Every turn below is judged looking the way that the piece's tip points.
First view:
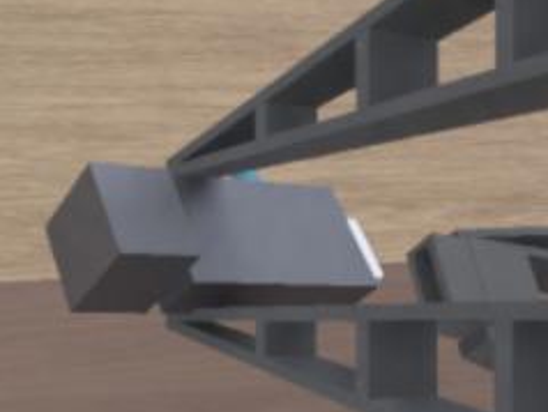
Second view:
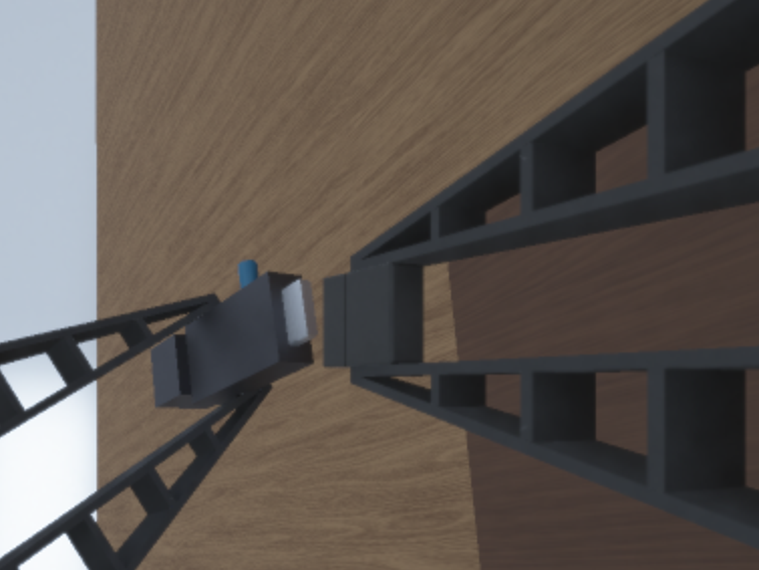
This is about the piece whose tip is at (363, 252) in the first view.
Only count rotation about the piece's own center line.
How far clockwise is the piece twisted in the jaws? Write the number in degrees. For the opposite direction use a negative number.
-31
